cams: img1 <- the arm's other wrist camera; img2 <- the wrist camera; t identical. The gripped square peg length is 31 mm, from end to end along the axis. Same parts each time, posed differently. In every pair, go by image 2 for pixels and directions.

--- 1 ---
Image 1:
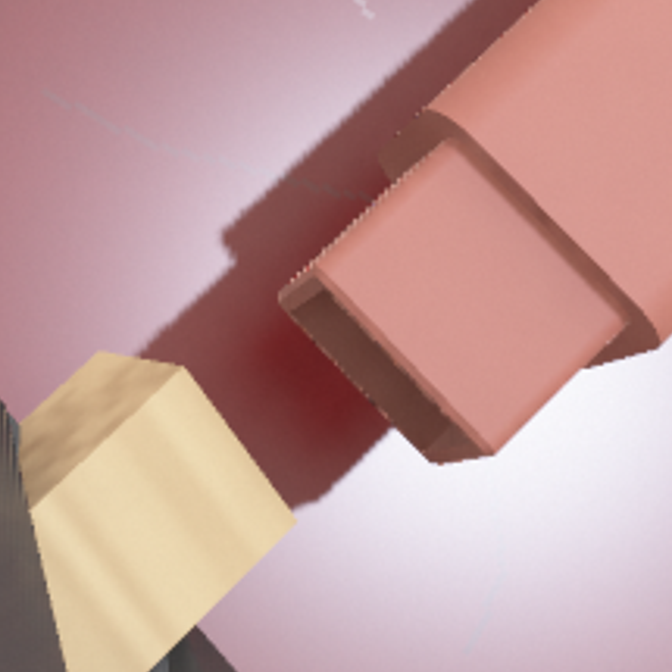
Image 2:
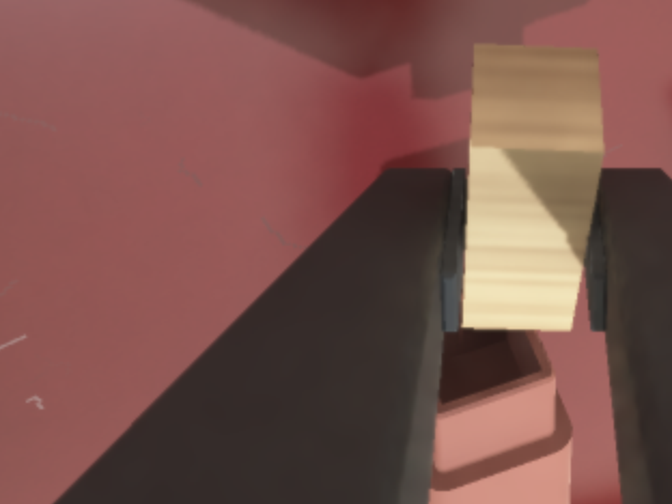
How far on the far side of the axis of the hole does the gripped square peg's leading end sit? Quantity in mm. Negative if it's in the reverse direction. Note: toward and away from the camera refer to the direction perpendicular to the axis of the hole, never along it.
0.7

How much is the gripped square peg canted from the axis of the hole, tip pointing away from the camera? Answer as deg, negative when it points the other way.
8

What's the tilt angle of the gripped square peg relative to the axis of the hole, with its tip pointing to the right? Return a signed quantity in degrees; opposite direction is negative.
-3

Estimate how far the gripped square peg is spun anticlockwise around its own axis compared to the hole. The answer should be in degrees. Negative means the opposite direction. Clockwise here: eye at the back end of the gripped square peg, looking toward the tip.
-20
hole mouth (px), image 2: (475, 343)
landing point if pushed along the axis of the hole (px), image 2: (517, 336)

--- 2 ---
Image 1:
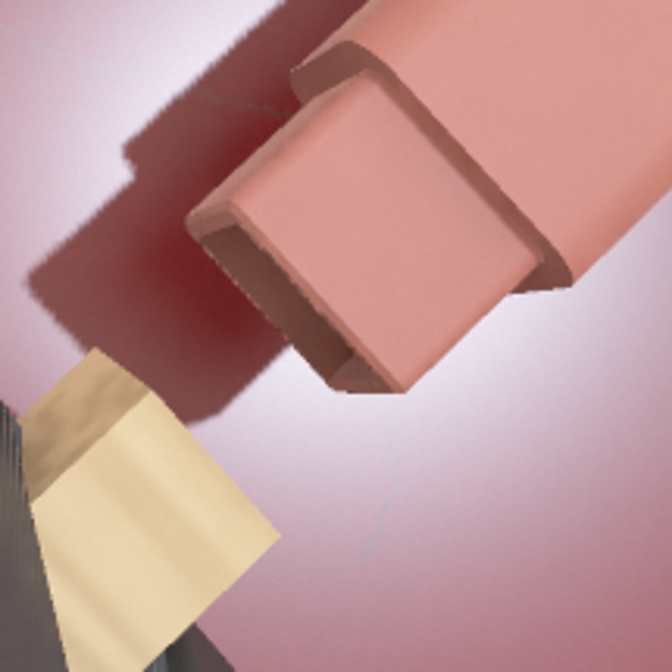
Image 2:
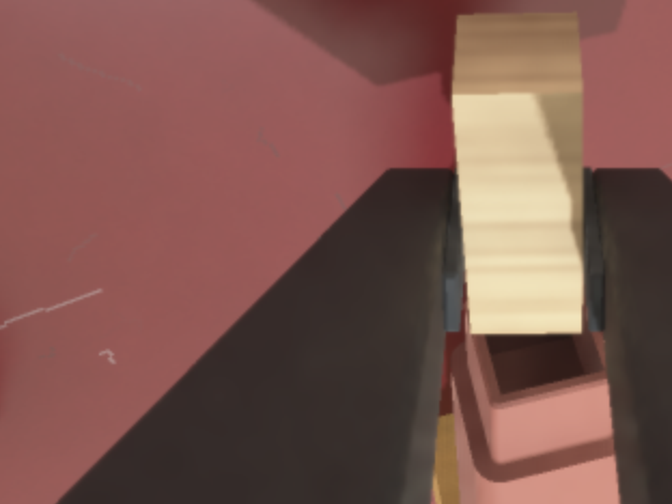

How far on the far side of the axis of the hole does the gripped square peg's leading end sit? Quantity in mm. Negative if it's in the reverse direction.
-0.6

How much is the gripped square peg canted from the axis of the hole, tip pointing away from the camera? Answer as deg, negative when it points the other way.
-3

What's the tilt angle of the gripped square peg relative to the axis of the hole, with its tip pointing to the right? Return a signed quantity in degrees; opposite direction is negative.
1

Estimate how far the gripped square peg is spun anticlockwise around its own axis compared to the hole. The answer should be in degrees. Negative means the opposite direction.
-14
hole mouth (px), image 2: (539, 337)
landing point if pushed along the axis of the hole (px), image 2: (526, 341)

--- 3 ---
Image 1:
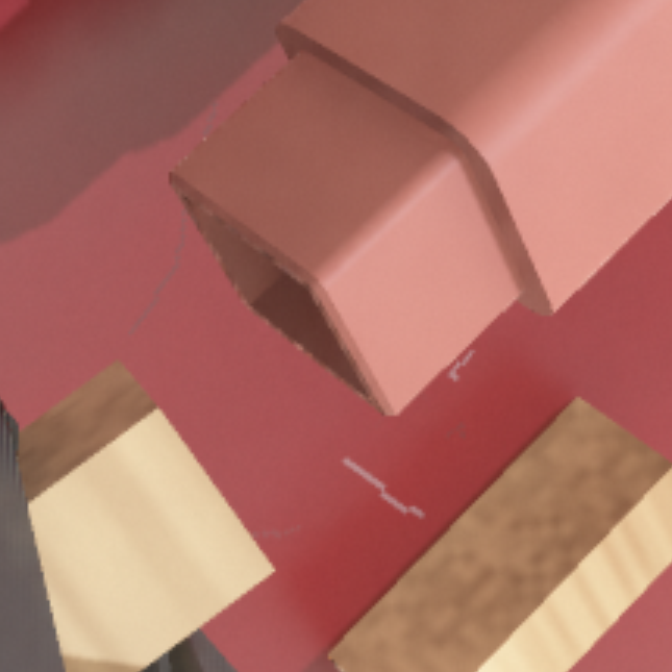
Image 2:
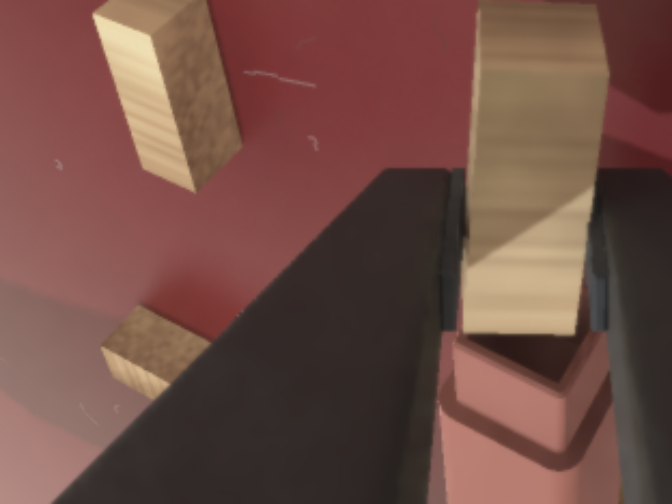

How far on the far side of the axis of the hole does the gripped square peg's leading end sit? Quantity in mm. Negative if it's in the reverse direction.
-3.6

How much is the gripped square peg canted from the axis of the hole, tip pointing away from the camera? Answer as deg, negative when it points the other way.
-8

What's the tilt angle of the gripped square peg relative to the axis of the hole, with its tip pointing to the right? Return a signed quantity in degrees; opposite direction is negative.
-4

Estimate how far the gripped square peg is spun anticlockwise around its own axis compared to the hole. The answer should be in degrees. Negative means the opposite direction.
31
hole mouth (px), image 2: (536, 320)
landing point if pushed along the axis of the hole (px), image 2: (516, 350)

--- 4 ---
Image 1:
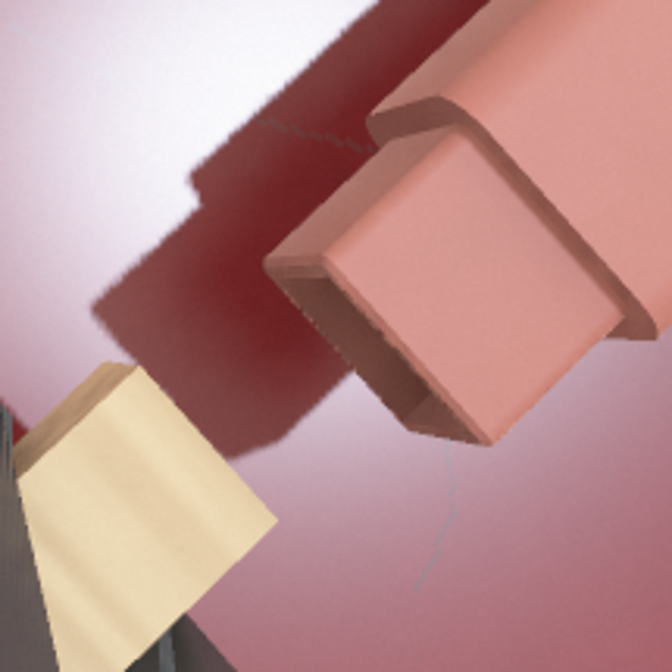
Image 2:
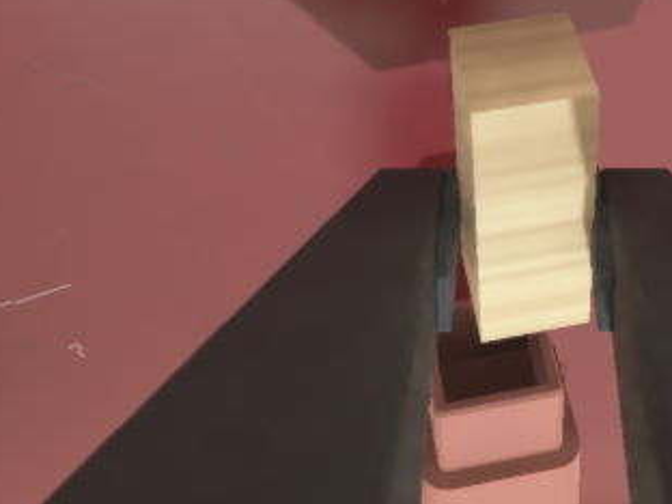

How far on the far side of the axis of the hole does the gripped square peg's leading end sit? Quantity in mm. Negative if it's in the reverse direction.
-0.5

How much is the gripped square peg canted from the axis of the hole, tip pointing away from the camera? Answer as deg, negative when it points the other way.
0

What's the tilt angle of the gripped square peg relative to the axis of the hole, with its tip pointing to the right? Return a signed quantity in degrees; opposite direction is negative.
0

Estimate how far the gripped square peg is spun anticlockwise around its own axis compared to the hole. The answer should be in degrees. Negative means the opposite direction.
0
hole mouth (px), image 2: (488, 347)
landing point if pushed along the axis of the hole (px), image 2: (524, 350)

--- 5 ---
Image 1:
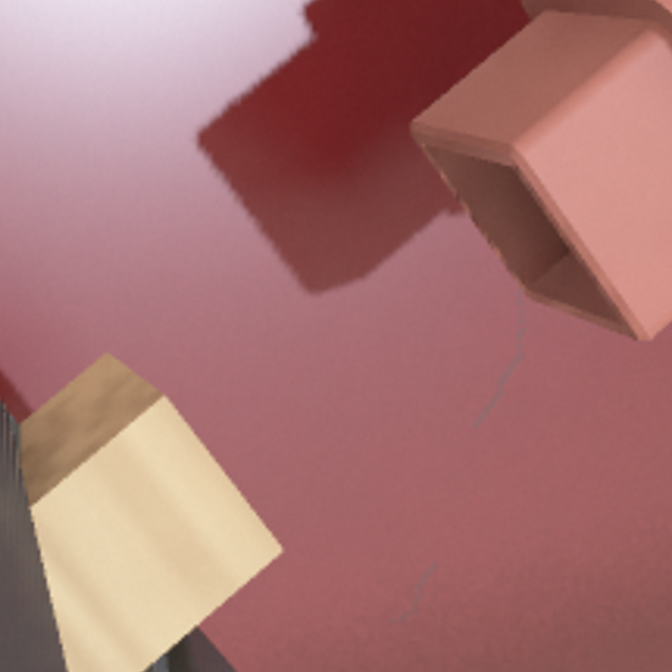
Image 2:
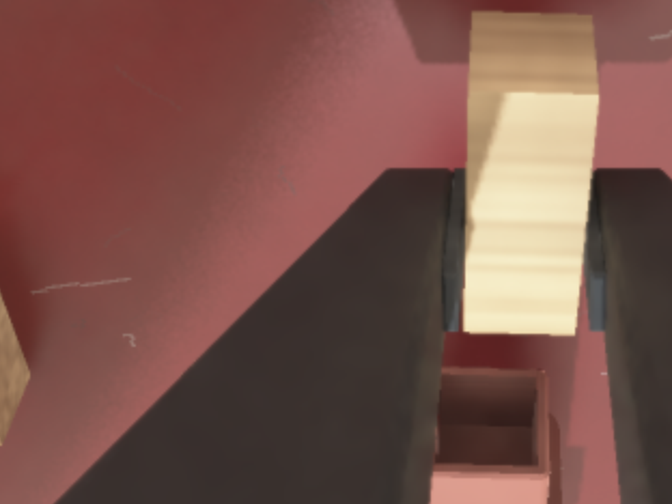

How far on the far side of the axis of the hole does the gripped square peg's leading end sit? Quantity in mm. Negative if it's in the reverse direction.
0.2

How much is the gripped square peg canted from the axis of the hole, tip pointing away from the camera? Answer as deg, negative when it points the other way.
0

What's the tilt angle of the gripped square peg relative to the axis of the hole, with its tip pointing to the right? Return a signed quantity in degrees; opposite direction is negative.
0

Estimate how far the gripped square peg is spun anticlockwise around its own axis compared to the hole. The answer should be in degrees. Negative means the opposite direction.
0
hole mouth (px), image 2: (487, 418)
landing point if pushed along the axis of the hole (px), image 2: (511, 418)
